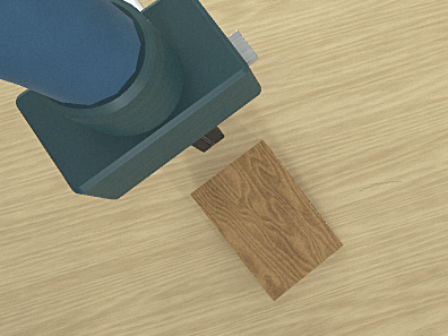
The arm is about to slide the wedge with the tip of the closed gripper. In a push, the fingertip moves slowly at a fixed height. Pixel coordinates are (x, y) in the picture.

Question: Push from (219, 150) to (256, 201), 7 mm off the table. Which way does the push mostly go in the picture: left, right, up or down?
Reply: down

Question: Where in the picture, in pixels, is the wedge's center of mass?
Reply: (259, 206)

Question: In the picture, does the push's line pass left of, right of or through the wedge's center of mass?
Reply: Through it

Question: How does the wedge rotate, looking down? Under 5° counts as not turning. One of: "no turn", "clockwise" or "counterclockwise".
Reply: no turn
